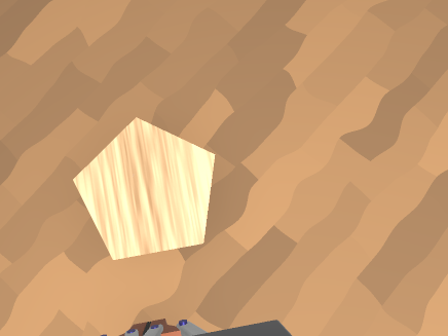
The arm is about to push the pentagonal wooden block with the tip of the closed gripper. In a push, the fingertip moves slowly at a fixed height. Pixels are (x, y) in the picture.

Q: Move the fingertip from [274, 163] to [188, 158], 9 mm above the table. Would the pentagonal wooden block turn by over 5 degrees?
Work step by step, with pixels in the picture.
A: In the picture, it goes mostly left.
The center of mass is at [150, 191].
The push's line passes above the center of mass.
Pushing left, above the center of mass, turns it counterclockwise.
Answer: Yes
